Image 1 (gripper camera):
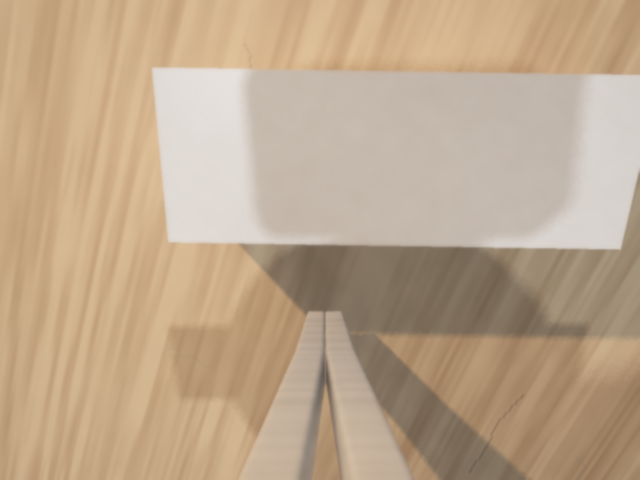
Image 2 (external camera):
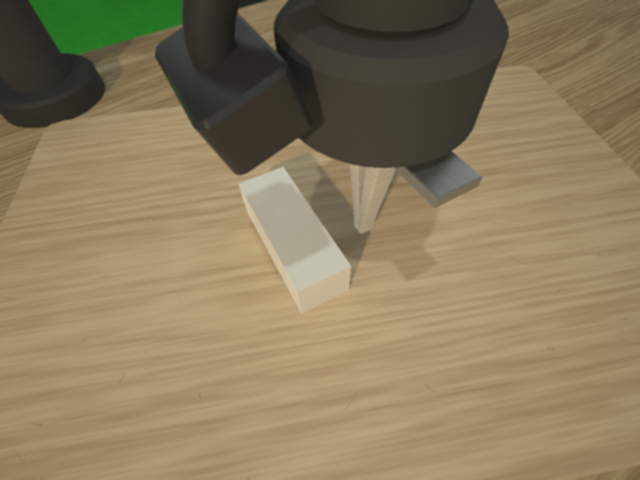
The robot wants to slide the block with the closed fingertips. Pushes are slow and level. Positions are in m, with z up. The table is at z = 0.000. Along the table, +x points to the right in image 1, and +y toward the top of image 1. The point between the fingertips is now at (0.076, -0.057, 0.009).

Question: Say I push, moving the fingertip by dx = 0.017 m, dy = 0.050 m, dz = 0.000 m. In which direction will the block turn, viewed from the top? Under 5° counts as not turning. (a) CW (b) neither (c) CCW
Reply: b

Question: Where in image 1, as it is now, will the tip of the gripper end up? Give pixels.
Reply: (403, 120)

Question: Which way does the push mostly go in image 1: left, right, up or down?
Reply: up

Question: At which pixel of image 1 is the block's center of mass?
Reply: (389, 153)
